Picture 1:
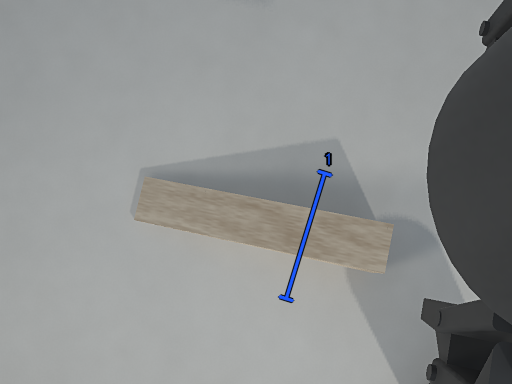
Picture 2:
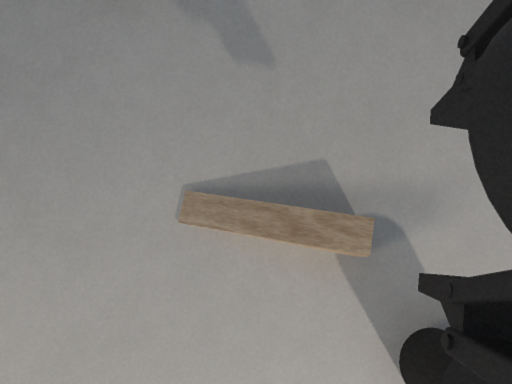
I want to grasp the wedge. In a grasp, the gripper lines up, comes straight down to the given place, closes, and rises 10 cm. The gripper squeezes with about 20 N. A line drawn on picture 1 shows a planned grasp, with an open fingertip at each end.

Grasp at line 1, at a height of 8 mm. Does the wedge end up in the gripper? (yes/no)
yes
